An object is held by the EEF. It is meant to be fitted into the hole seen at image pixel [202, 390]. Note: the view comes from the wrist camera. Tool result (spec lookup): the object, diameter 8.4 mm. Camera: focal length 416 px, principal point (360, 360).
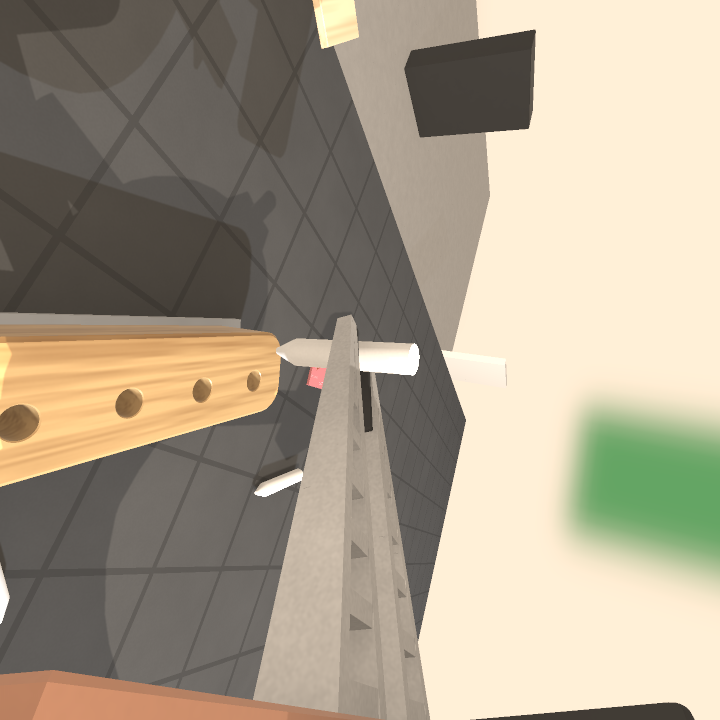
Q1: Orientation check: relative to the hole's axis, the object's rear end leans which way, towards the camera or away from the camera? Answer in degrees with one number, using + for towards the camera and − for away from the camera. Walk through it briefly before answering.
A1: If it were straight, the object would be seen about 55° from end-on
It's seen about 51° from end-on
Its rear end leans 55 - 51 = 4° towards the camera, so its tip points away from the camera
Answer: 4
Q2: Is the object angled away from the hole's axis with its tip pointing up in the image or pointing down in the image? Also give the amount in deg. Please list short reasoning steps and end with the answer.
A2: Tip at (277, 350)
30 mm back along its center line: (362, 356)
If it were straight, that would be at (364, 364)
The difference has a component of 7.5 px up in the image
At about 3.53 px/mm, that's 7.5 / 3.53 = 2.1 mm
Its rear end leans asin(2.1 / 30) = 4° that way, so its tip points down in the image
Answer: 4° down
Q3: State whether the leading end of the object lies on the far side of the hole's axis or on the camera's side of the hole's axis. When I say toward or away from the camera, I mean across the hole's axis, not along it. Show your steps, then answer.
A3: Tip at (277, 350), hole at (202, 390)
Gap along the axis ≈ 35.9 mm
Pushed straight in, it lands at (193, 337)
Its miss has a component of 21.2 px towards the camera
Scale that way ≈ 2.11 px/mm
Offset = 21.2 / 2.11 = 10.0 mm
Answer: camera's side
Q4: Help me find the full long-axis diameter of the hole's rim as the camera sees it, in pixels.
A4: 25
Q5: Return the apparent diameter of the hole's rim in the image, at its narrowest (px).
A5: 18
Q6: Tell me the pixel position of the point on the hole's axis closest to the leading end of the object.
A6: (283, 408)
